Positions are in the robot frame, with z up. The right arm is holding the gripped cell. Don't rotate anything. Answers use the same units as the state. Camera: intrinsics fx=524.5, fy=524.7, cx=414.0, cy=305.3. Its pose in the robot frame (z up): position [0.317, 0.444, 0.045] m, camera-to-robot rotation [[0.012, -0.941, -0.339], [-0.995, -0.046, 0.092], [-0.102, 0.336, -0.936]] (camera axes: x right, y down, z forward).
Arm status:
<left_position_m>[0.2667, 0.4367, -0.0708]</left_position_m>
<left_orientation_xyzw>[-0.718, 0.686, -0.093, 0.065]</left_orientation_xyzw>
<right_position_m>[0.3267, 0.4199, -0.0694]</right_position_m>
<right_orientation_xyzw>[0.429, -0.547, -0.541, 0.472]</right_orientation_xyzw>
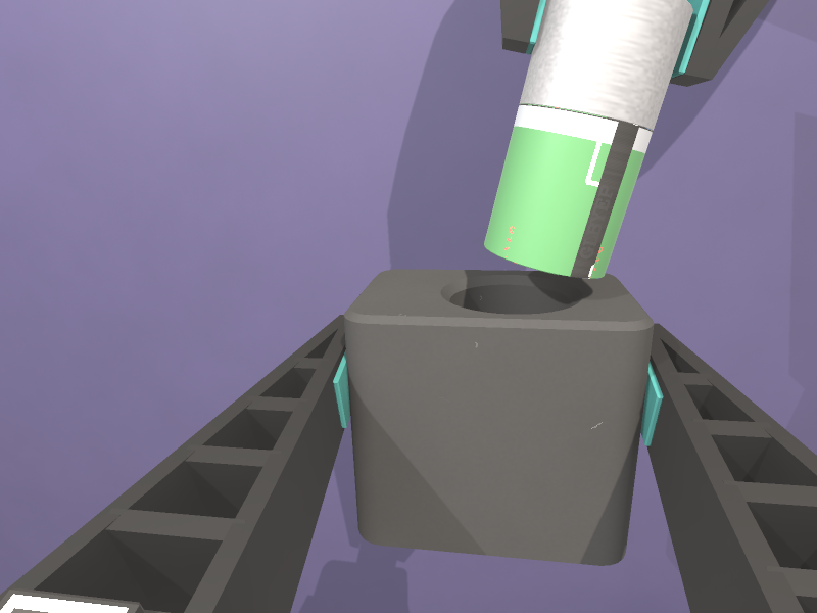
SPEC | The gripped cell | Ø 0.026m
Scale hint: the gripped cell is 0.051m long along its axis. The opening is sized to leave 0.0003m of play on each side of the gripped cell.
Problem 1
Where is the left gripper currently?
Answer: [0.2667, 0.4367, -0.0708]
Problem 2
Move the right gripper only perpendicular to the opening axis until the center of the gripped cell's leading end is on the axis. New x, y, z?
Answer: [0.3264, 0.4266, -0.0691]
